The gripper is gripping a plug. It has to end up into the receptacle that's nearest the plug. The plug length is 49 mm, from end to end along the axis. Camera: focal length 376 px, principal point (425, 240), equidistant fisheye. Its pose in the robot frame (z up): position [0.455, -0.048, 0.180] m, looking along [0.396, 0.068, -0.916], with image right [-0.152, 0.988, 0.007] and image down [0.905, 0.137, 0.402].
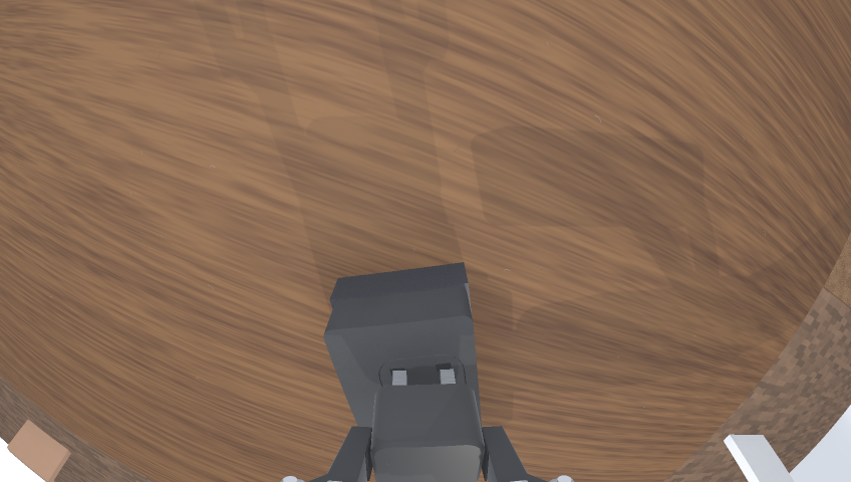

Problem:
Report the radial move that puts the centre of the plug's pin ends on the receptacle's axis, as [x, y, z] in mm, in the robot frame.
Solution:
[-0.4, 0.0, 0.0]
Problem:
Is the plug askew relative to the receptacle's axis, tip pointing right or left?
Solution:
Left
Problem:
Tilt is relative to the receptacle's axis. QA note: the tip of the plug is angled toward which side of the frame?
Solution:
Left
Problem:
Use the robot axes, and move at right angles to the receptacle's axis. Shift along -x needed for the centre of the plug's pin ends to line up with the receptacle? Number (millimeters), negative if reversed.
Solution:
0
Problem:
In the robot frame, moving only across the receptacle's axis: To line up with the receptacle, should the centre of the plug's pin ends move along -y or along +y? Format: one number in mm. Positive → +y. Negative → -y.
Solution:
0
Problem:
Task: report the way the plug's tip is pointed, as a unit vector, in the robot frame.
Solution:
[0.00, -0.04, -1.00]
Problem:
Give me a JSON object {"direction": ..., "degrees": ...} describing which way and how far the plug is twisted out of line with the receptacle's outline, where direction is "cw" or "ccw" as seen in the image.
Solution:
{"direction": "cw", "degrees": 8}
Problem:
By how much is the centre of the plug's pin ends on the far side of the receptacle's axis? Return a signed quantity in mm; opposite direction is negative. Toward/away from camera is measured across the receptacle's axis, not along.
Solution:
0
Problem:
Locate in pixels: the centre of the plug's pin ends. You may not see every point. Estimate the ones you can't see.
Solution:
(423, 386)
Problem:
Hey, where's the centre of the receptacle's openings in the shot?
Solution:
(423, 383)
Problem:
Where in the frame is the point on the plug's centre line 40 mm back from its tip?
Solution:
(427, 453)
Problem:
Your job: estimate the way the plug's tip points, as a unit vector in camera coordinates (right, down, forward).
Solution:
[-0.04, -0.41, 0.91]
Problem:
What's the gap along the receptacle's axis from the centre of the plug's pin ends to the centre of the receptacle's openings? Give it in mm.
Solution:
2 mm
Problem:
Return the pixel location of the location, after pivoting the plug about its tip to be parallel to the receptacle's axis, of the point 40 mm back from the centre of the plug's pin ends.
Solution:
(423, 453)
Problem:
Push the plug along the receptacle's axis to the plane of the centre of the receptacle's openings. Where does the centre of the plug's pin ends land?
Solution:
(423, 384)
